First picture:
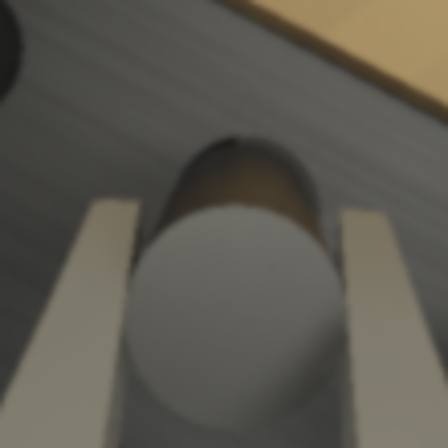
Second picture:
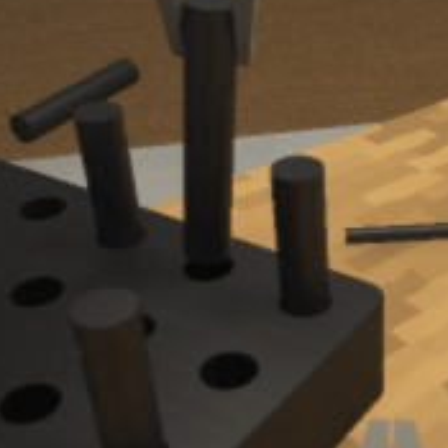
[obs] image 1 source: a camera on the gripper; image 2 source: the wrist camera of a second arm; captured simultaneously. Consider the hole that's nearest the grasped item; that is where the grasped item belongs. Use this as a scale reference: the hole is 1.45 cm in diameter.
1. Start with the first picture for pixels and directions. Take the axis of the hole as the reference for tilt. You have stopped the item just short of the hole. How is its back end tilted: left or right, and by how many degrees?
Right, 7°
